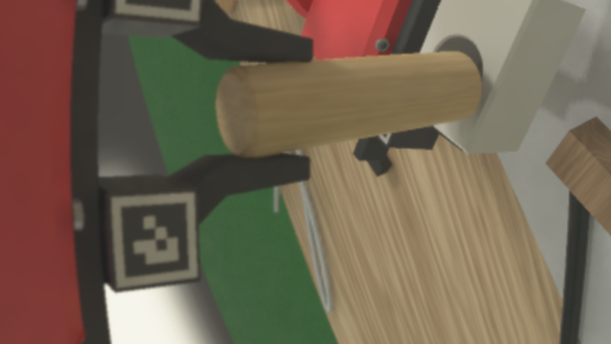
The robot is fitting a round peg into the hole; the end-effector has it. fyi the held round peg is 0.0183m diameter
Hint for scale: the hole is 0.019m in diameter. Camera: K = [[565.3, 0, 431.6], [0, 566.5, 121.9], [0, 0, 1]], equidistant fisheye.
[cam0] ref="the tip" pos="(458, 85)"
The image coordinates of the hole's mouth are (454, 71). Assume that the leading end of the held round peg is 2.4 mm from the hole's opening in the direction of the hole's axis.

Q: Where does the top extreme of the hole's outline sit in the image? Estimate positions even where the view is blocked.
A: (457, 36)
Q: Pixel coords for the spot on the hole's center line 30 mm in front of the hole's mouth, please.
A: (370, 62)
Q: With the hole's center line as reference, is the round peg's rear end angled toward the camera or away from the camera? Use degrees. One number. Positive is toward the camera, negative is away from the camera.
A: -1
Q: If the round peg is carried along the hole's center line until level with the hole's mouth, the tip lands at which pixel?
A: (464, 86)
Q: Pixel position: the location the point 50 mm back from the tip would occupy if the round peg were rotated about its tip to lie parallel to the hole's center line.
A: (298, 73)
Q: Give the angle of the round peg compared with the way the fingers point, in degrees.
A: 8 degrees
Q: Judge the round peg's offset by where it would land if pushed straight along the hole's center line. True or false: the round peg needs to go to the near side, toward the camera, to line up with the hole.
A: False
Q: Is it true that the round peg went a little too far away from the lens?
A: No
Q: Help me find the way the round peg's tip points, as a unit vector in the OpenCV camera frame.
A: [0.71, -0.13, 0.69]
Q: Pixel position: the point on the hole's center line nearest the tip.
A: (448, 70)
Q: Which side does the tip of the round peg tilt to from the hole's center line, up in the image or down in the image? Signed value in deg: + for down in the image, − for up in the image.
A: -8
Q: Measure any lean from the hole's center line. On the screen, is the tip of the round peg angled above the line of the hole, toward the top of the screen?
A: Yes
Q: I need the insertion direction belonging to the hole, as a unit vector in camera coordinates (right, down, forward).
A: [0.69, 0.00, 0.73]
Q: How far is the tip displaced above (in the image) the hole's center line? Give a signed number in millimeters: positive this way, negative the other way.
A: -4
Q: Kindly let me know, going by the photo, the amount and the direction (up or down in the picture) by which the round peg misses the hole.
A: Down, 4 mm
